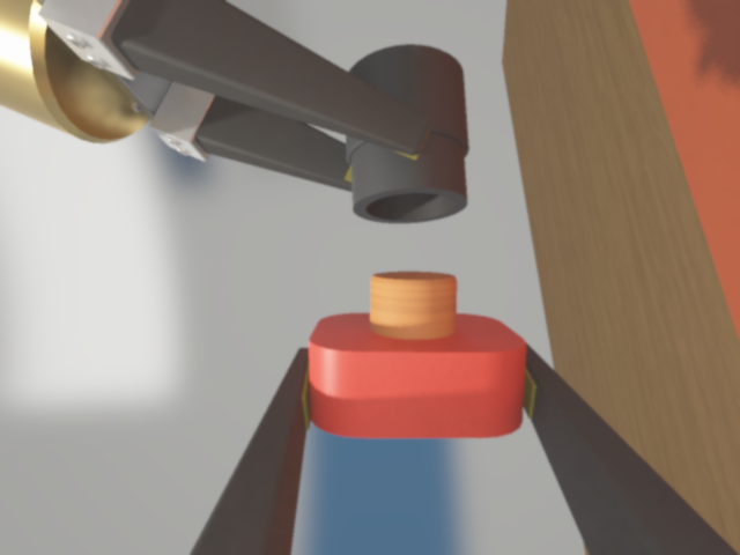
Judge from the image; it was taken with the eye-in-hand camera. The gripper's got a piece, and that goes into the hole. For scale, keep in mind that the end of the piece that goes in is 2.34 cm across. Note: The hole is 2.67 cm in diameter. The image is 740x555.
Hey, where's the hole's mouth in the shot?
[409, 208]
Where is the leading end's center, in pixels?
[413, 275]
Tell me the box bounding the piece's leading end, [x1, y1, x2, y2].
[373, 271, 455, 280]
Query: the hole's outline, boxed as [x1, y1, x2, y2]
[366, 193, 454, 220]
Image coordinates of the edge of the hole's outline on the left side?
[366, 210]
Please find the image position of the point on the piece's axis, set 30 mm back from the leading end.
[412, 382]
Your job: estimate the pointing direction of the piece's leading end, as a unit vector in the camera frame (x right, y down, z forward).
[0.00, -0.99, -0.12]
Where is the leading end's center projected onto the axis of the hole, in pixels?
[413, 281]
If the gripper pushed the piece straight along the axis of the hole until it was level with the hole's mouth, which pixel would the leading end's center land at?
[409, 196]
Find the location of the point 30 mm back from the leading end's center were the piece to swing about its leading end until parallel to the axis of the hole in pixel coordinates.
[419, 388]
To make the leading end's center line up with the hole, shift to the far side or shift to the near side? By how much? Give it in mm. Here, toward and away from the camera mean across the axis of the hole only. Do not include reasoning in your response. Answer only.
Far side, 10.9 mm
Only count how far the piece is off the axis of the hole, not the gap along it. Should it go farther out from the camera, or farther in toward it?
Farther out from the camera, 10.9 mm.
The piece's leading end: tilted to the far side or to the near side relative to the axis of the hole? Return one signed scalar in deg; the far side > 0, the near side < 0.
-15
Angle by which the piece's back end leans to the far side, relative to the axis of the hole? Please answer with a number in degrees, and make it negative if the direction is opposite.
15
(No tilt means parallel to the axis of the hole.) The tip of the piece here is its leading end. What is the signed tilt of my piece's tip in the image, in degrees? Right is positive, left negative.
4°
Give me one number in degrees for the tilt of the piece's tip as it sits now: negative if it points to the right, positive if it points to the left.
-4°
